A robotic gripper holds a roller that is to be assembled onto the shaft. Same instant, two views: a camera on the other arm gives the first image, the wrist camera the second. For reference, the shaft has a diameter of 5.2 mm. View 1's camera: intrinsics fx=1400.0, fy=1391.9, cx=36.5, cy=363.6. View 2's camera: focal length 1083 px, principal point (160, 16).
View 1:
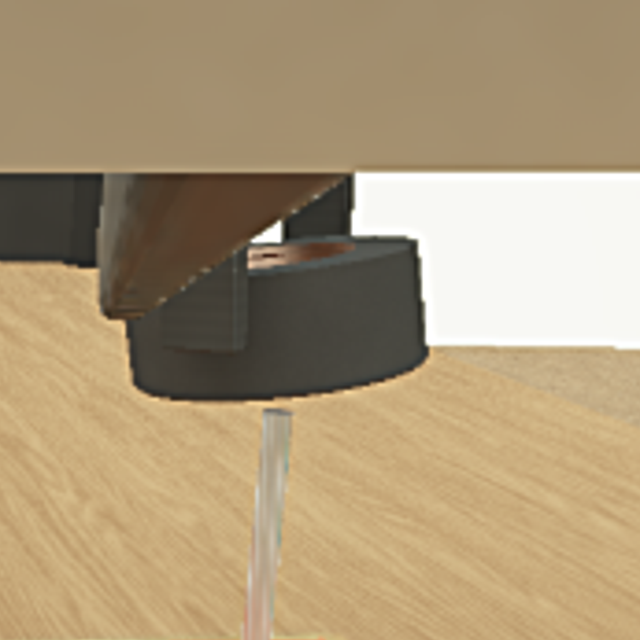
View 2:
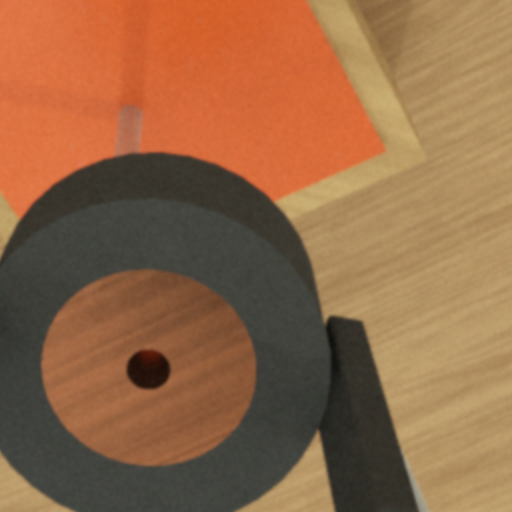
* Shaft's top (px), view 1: (278, 411)
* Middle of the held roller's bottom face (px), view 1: (277, 370)
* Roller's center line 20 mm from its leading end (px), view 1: (266, 260)
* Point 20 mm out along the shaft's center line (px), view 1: (289, 299)
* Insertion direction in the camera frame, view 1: [-0.06, 0.98, 0.19]
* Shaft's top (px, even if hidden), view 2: (113, 288)
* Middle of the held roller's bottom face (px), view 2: (155, 303)
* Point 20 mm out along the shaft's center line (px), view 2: (105, 368)
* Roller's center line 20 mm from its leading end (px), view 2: (148, 366)
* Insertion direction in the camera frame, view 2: [0.02, -0.38, 0.92]
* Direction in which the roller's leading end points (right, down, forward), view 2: [0.05, -0.20, 0.98]
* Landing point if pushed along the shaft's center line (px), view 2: (156, 280)
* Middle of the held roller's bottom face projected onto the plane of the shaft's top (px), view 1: (274, 402)
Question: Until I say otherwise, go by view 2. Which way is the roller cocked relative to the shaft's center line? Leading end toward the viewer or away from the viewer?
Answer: Away
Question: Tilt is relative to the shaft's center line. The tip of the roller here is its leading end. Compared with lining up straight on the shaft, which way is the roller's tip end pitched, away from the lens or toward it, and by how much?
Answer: Away from the lens, 11°
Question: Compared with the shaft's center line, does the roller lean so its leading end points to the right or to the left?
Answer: Right
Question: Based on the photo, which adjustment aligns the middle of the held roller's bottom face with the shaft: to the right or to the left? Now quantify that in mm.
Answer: Left, 7.2 mm
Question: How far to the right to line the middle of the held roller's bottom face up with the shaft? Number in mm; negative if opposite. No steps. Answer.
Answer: -7.2
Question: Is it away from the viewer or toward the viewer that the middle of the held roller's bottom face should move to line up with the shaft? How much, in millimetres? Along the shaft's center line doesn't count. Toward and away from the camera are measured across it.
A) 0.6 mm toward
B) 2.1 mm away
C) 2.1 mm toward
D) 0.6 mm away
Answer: B
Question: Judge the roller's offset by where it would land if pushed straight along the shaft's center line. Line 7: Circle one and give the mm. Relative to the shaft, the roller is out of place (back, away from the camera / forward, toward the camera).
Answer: Forward, toward the camera, 2.1 mm
